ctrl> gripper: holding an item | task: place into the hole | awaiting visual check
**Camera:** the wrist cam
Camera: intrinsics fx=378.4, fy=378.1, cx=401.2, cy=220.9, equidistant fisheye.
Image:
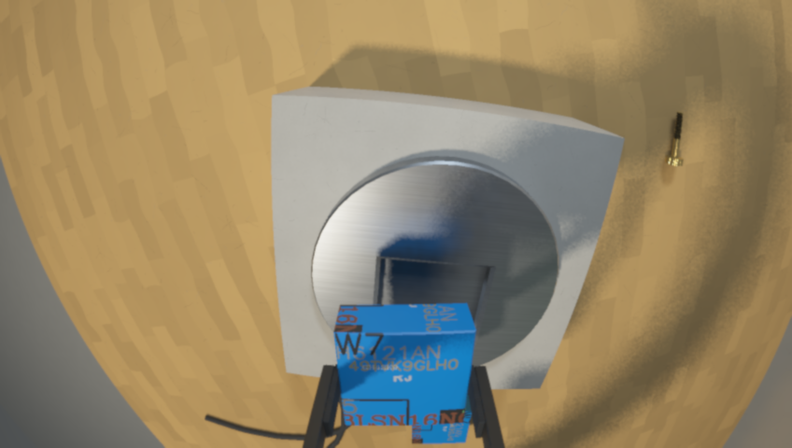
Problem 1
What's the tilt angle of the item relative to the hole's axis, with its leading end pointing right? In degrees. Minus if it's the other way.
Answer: -2
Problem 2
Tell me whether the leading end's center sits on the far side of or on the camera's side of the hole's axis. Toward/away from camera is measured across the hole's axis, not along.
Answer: far side
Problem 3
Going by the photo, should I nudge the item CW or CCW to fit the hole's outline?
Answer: Nudge it 5° CW.
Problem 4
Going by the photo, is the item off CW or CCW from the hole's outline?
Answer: It's off 5° CCW.
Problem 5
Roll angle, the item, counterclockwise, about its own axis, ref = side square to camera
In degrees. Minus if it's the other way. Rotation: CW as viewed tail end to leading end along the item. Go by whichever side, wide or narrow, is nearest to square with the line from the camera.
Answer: -2
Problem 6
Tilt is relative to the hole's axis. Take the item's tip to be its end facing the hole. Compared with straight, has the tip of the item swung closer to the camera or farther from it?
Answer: farther
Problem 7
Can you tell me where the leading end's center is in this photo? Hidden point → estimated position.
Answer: (403, 353)
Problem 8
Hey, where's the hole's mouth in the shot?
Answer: (429, 310)
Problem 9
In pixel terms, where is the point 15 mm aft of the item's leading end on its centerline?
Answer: (404, 375)
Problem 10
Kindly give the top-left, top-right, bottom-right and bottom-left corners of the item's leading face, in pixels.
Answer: (341, 305), (465, 303), (455, 391), (350, 393)
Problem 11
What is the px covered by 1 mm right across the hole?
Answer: 2.0
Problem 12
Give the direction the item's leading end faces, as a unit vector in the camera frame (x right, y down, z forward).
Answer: [-0.02, -0.32, 0.95]
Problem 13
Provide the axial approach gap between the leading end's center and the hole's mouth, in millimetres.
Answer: 30.0
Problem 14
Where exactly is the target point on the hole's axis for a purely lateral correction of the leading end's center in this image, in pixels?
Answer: (432, 350)
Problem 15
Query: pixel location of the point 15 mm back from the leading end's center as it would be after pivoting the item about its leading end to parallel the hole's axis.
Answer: (403, 377)
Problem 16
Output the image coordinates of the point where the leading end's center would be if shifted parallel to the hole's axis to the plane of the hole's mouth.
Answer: (404, 313)
